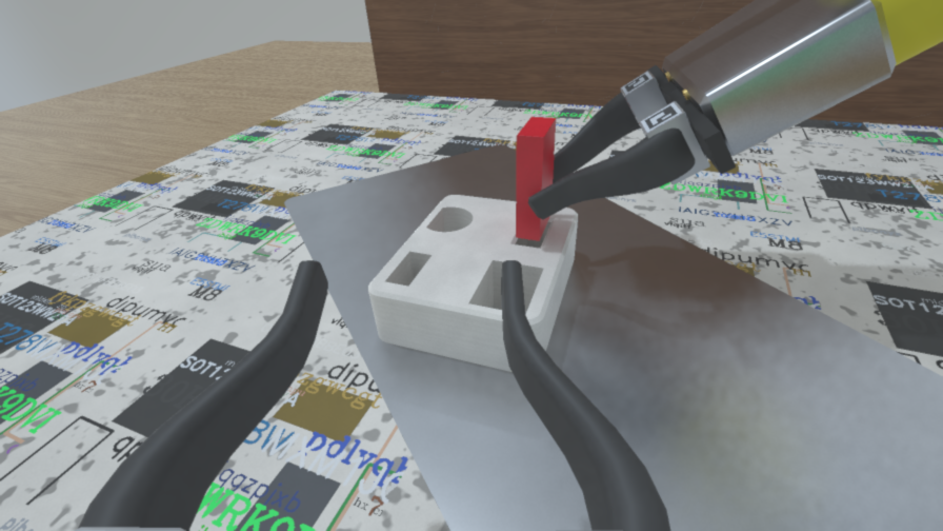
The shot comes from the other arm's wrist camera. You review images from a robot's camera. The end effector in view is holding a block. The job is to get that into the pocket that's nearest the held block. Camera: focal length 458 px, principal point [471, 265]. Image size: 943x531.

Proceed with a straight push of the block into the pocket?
Yes. It's lined up and straight, so guide it straight in.
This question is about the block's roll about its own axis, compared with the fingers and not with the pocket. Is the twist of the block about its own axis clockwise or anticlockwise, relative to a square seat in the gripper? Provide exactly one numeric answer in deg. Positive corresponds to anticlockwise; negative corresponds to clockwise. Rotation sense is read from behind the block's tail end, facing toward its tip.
-13
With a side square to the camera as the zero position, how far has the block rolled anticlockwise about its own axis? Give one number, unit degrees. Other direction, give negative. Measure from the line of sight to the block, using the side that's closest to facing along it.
-12
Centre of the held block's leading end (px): [533, 226]
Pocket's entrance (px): [533, 230]
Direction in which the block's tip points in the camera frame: [0.05, 0.82, 0.57]
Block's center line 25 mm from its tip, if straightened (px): [535, 187]
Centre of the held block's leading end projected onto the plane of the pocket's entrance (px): [533, 230]
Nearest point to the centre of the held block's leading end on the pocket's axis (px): [533, 226]
